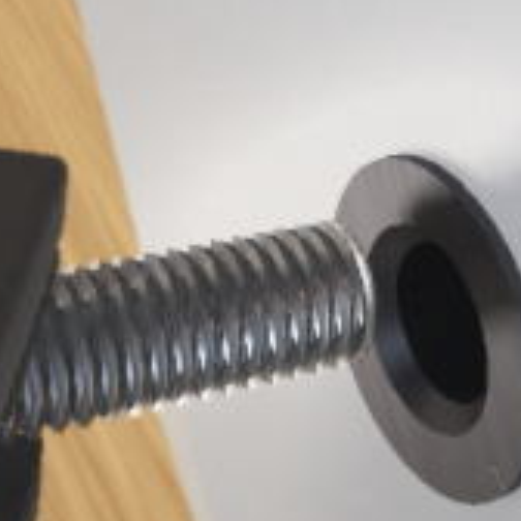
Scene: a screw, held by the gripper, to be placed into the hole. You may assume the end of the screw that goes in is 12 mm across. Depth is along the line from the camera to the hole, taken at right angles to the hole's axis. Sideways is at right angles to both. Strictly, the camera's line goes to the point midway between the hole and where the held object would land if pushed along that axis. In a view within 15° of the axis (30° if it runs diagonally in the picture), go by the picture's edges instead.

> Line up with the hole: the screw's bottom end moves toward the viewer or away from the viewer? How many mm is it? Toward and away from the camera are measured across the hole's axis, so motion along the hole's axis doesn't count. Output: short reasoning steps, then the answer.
Tip at [344, 290], hole at [423, 329]
Gap along the axis ≈ 4.8 mm
Pushed straight in, it lands at [393, 274]
Its miss has a component of 11.9 px away from the viewer
Scale that way ≈ 6.13 px/mm
Offset = 11.9 / 6.13 = 1.9 mm
Final answer: 1.9 mm toward

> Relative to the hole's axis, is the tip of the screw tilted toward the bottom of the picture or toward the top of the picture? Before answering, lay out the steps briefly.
Tip at [344, 290]
20 mm back along its center line: [111, 338]
If it were straight, that would be at [119, 364]
The difference has a component of 27.3 px toward the top of the picture
At about 13.59 px/mm, that's 27.3 / 13.59 = 2.0 mm
Its tail end leans asin(2.0 / 20) = 6° that way, so its tip points toward the bottom of the picture
Final answer: down

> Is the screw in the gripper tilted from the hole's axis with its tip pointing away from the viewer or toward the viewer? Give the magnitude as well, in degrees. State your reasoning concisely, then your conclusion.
If it were straight, the screw would be seen about 62° from end-on
It's seen about 63° from end-on
Its tail end leans 63 - 62 = 1° away from the viewer, so its tip points toward the viewer
Final answer: 1° toward

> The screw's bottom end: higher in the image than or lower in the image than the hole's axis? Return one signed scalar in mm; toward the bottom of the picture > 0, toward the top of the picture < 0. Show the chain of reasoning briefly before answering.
Tip at [344, 290], hole at [423, 329]
Gap along the axis ≈ 4.8 mm
Pushed straight in, it lands at [393, 274]
Its miss has a component of 62.1 px toward the top of the picture
Scale that way ≈ 12.49 px/mm
Offset = 62.1 / 12.49 = 5.0 mm
Final answer: -5.0

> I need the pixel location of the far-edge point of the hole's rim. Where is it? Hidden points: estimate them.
[384, 341]

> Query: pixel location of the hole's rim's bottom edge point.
[450, 411]

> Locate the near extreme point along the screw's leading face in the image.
[375, 278]

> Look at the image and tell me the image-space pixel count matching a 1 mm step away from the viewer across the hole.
6.2

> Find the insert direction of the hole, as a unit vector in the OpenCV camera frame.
[0.82, -0.15, 0.55]

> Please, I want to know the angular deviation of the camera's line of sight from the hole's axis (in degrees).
60
